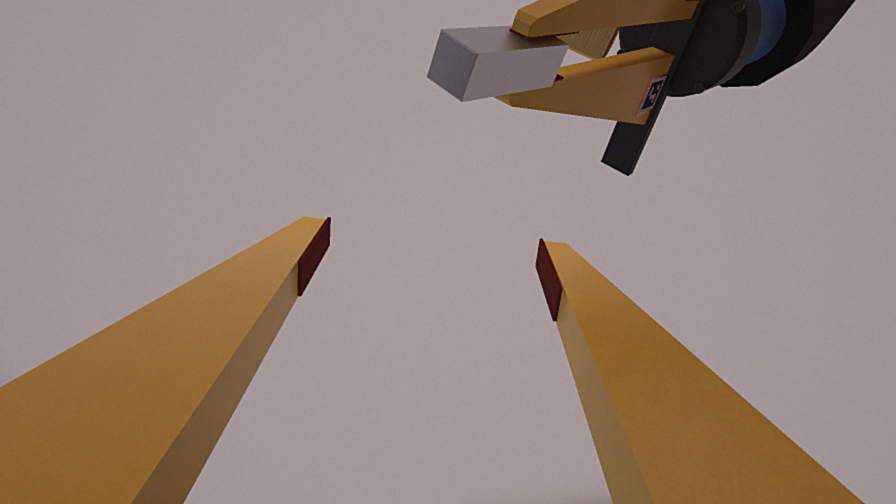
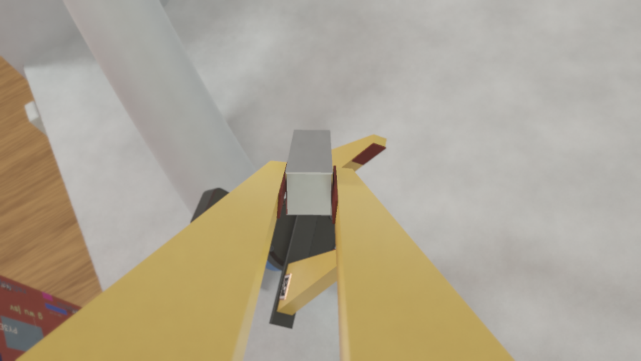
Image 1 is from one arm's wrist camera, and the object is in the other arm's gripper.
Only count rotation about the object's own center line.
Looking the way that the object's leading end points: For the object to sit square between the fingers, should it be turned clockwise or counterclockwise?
clockwise
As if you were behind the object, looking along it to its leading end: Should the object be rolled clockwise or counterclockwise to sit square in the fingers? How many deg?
5 degrees clockwise
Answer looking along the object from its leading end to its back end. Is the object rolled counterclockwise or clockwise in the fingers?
clockwise
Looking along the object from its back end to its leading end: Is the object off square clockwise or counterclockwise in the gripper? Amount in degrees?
5 degrees counterclockwise
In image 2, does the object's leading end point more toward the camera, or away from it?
away
